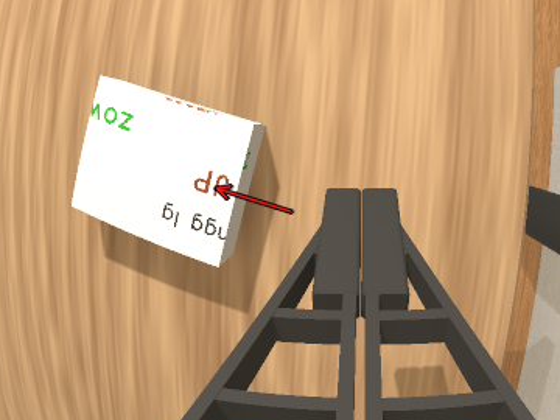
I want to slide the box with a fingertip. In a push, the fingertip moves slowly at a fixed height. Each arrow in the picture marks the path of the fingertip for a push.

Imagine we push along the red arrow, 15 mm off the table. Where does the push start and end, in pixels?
From (291, 211) to (217, 188)

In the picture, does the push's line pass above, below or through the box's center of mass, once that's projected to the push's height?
Through it

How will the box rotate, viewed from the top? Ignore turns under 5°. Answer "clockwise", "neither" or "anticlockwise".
neither
